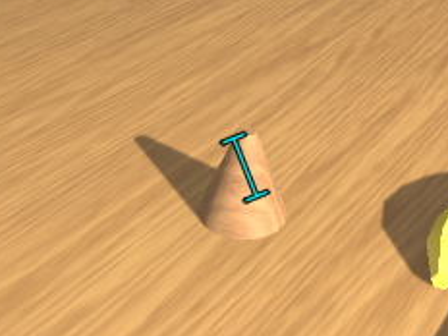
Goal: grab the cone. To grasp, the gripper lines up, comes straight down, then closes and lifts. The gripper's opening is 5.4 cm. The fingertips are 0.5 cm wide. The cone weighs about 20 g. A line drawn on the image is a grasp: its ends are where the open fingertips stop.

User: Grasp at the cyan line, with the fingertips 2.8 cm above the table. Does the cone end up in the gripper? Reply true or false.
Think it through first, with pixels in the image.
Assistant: Open fingertips: (233, 138) and (256, 196)
Way in: clear.
The fingers overlap it by 2.0 cm from their tips.
Width at the pads: 2.4 cm
Once gripped, the pads press on it about 20° from head-on.
Weight: about 20 g
Center of mass: (243, 188), 0.0 cm horizontally from the middle of where it's gripped
The pads can hold that.
Answer: true
